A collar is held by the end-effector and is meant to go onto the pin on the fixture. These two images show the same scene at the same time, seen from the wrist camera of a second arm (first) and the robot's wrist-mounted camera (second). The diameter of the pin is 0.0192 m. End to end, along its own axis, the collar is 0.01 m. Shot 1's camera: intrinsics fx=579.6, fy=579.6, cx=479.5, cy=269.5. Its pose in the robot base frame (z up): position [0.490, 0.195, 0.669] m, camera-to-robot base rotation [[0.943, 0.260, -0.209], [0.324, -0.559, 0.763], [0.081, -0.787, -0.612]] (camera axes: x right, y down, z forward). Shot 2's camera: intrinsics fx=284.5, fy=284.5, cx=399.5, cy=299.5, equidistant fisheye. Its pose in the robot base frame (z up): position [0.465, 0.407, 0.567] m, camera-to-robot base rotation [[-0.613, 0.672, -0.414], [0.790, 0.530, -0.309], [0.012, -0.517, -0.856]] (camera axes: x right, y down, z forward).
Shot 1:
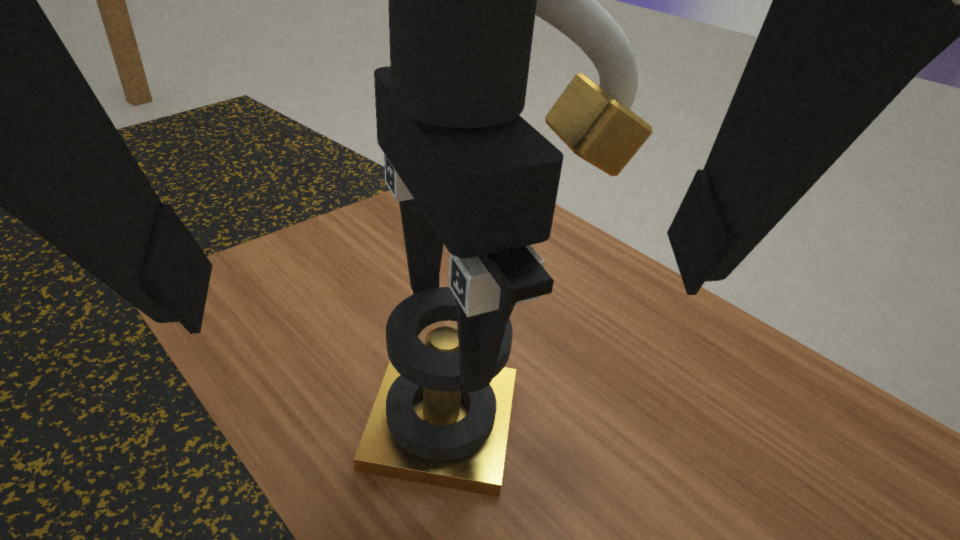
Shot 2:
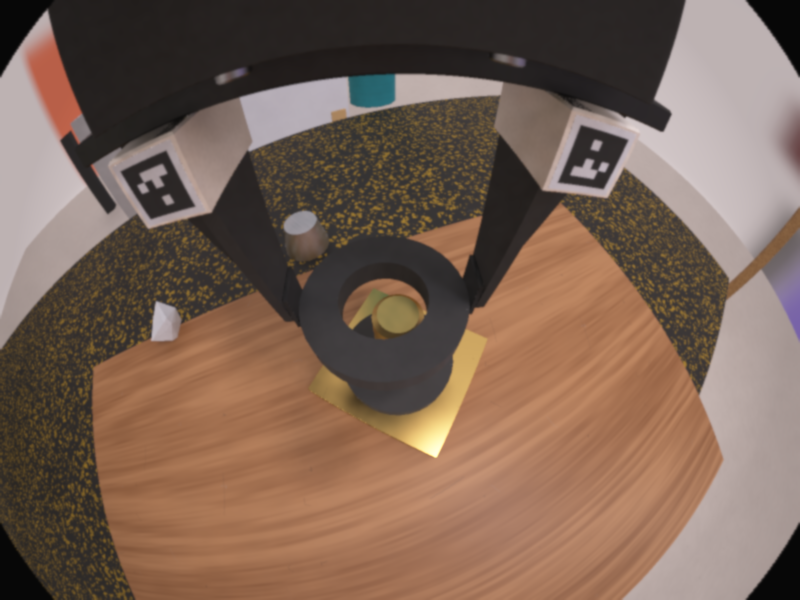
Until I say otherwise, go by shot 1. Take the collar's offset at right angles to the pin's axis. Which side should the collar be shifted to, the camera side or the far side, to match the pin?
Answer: The far side, 4 mm.
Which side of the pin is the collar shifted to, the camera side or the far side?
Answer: The camera side, 4 mm.
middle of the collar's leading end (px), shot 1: [449, 343]
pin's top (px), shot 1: [445, 337]
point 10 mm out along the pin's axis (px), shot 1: [446, 322]
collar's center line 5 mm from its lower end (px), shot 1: [449, 335]
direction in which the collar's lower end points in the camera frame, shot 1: [-0.06, 0.78, 0.62]
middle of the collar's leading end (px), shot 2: [384, 312]
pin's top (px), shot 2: [398, 313]
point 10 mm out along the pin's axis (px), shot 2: [398, 299]
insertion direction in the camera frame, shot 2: [-0.01, 0.52, 0.86]
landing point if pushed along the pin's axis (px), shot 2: [384, 314]
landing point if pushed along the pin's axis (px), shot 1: [449, 344]
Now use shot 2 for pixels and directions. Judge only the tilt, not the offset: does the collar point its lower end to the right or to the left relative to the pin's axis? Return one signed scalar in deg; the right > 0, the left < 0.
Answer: 0
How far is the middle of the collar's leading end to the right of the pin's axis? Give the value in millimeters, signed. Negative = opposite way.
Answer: -5
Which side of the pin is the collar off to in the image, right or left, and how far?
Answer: Left, 5 mm
